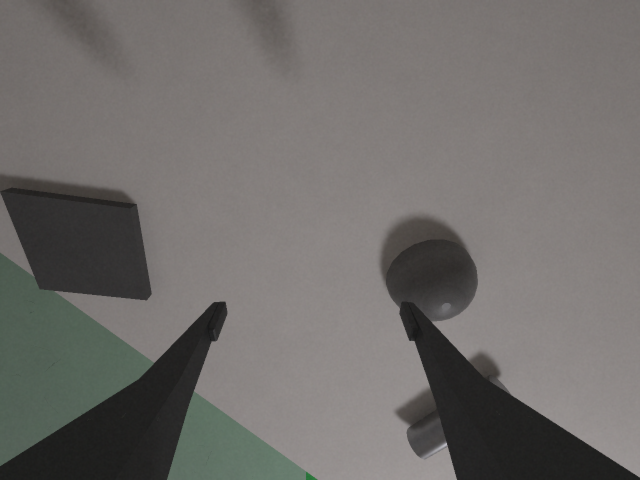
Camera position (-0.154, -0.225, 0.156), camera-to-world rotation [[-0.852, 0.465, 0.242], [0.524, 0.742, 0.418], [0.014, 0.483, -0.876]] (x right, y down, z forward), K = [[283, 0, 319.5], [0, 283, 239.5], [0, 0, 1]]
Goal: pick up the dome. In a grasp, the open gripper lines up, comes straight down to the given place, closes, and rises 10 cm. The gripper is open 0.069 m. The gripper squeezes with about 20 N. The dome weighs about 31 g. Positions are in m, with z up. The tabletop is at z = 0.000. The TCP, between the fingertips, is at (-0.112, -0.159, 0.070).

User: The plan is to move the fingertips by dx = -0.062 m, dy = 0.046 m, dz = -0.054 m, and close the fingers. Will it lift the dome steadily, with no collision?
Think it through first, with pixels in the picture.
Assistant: Open fingertips: (387, 248) and (505, 249)
Their height above the table: 0.016 m
Way in: clear.
Between the pads: nothing. They close 0.003 m to the side of it.
Answer: No.

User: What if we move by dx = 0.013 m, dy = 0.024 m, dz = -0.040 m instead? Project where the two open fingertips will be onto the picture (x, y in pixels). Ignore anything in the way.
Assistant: (256, 294) and (377, 294)

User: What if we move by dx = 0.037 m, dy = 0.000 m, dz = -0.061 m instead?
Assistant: (208, 262) and (320, 263)

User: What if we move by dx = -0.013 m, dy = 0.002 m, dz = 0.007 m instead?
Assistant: (252, 308) and (438, 308)

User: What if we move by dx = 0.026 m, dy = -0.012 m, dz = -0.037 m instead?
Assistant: (191, 263) and (325, 263)

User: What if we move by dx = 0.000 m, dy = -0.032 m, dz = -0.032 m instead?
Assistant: (198, 211) and (352, 212)

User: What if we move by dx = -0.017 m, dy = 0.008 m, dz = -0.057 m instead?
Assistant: (286, 235) and (406, 235)

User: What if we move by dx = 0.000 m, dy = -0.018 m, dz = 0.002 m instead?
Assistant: (192, 278) and (381, 278)
